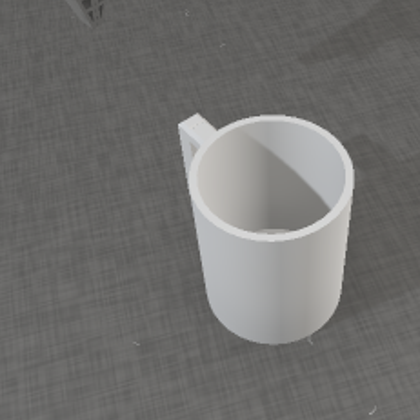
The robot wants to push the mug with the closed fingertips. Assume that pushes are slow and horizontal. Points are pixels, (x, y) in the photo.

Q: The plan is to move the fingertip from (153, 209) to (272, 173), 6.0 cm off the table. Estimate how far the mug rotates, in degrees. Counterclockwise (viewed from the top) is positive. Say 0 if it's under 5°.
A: -46
